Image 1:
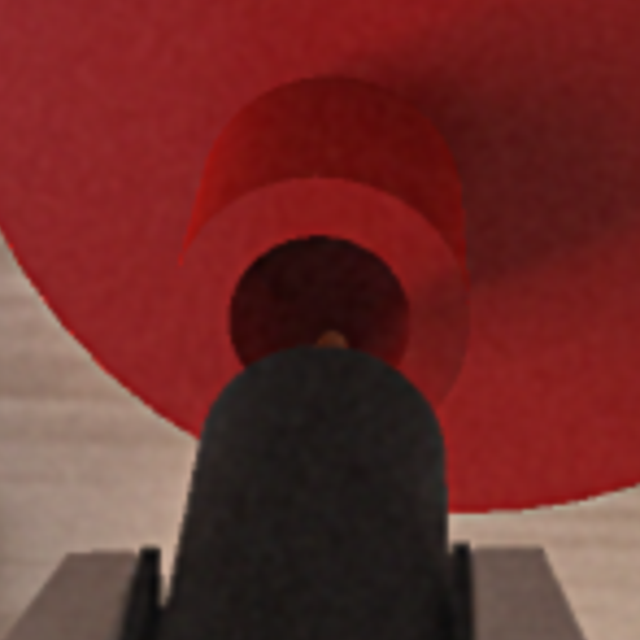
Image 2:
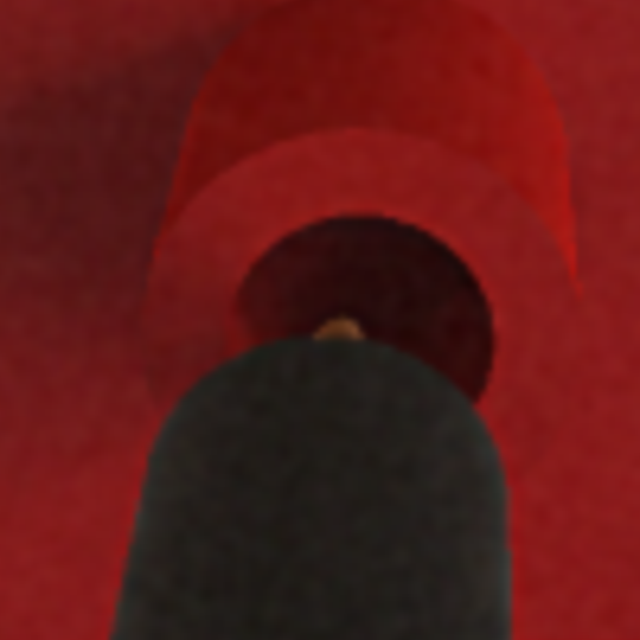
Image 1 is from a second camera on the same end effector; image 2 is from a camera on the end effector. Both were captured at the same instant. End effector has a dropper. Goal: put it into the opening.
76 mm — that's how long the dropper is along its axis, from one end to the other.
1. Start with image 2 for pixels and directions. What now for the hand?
It's lined up and straight, so slide it straight in.
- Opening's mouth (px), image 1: (319, 322)
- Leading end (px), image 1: (332, 343)
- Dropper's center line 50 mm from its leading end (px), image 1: (307, 623)
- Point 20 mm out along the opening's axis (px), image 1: (311, 415)
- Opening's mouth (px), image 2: (361, 342)
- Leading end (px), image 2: (340, 336)
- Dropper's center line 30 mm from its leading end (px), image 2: (321, 553)
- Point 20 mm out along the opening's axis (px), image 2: (350, 477)
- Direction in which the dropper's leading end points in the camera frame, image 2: [0.01, -0.45, 0.90]
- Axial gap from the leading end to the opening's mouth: 2 mm
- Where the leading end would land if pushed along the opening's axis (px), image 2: (341, 323)
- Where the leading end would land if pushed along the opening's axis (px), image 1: (332, 335)
